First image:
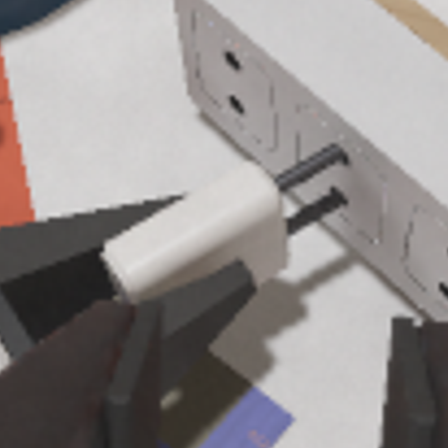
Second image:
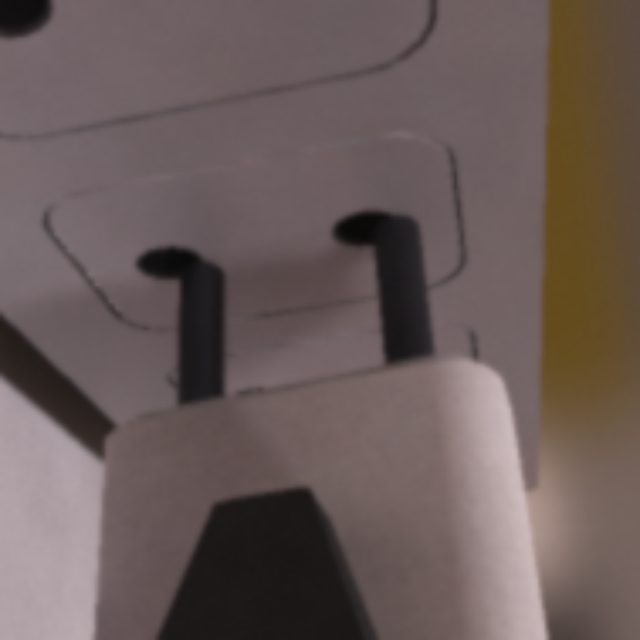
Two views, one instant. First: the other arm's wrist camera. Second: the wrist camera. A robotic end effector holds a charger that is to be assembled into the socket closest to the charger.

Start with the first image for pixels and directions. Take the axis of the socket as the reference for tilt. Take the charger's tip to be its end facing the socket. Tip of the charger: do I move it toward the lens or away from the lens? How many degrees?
Away from the lens, 4°
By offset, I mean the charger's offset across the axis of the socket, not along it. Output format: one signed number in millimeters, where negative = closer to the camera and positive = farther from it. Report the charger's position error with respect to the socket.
-2.8
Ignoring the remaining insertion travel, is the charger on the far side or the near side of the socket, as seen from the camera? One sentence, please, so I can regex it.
It is on the near side.
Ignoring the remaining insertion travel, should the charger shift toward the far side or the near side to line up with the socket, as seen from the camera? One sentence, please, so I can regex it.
It should shift toward the far side.
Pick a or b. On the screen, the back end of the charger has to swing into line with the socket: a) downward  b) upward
a
